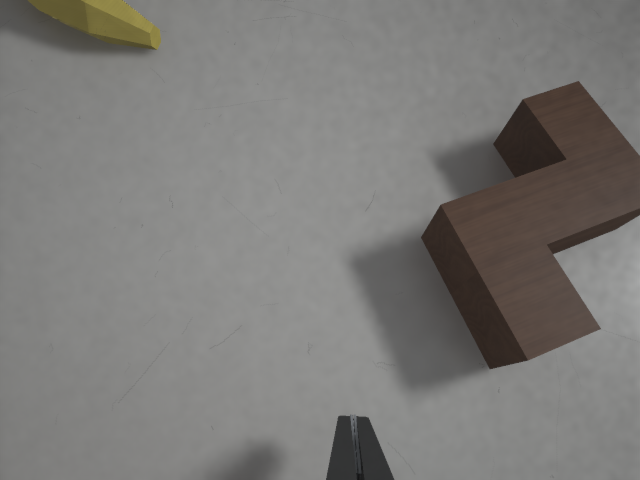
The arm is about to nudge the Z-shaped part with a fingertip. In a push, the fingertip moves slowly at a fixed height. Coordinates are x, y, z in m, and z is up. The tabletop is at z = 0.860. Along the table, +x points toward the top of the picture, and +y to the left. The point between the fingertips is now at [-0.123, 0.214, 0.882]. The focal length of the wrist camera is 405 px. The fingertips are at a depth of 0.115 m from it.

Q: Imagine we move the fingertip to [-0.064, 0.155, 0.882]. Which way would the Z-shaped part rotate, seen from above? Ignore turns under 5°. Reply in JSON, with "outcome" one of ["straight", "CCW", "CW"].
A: {"outcome": "straight"}

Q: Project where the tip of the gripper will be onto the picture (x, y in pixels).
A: [522, 233]
